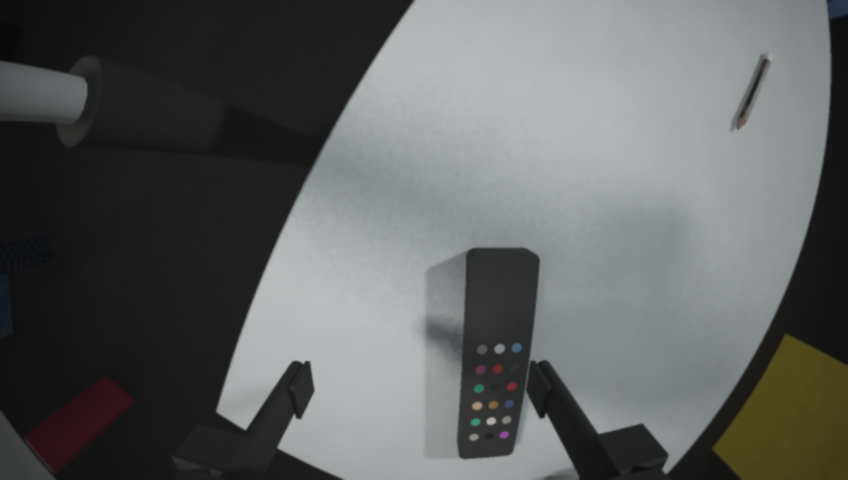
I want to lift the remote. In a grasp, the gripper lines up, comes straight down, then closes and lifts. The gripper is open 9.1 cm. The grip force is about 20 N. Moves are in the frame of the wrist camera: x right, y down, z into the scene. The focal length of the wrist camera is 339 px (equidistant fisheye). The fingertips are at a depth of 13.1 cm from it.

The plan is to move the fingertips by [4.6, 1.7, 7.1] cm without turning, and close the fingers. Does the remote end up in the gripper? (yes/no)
no

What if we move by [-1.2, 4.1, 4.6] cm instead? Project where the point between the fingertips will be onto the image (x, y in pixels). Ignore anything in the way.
[400, 411]

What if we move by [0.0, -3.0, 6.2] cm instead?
[421, 287]

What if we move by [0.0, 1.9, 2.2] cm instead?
[420, 398]

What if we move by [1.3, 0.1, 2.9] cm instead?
[446, 359]

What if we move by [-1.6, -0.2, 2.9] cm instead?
[387, 352]

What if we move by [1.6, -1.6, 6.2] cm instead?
[449, 311]

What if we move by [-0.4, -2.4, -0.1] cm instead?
[410, 324]

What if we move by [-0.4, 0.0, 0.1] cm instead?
[410, 379]
